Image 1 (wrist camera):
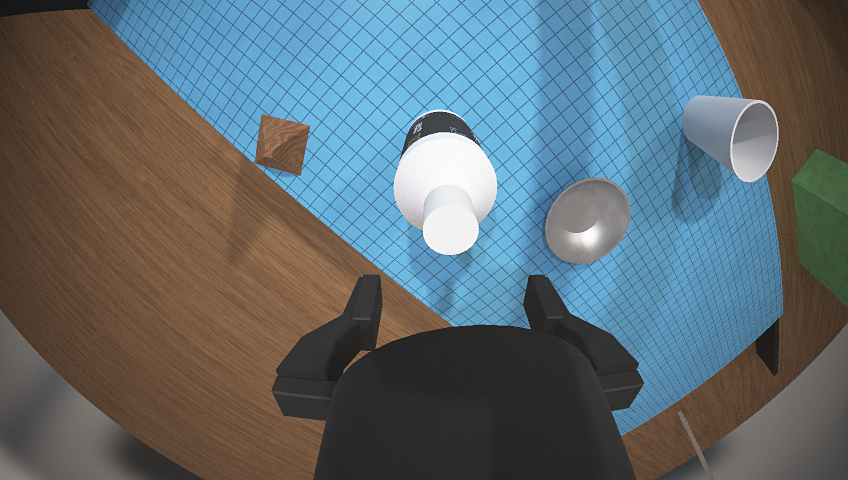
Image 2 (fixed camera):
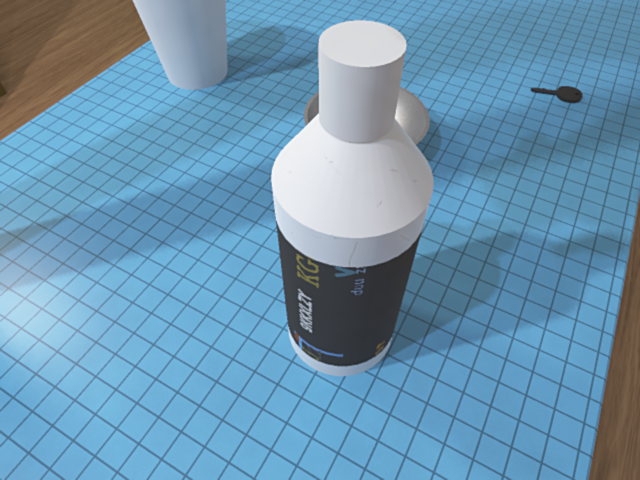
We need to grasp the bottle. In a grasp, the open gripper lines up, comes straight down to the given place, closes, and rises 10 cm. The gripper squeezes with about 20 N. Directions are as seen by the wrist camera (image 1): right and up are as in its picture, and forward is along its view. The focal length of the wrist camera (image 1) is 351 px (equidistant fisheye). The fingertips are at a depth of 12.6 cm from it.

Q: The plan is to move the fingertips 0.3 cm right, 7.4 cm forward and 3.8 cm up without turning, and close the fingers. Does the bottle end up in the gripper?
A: Yes.

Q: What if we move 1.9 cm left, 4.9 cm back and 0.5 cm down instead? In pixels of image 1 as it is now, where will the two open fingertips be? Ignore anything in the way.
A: (280, 337) and (505, 343)

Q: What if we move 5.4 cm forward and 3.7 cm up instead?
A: (394, 203) and (496, 204)
